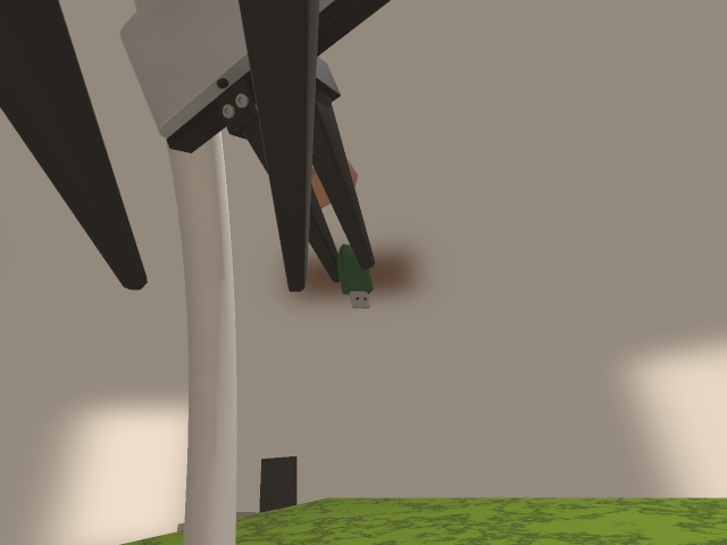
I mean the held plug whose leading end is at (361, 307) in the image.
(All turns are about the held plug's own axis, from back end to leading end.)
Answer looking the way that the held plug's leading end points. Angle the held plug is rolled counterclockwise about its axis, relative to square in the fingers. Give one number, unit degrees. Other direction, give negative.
-30.2
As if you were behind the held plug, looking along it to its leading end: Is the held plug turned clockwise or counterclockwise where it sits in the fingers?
clockwise
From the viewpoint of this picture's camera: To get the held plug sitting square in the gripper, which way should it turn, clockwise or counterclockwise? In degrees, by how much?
clockwise, 30.2 degrees
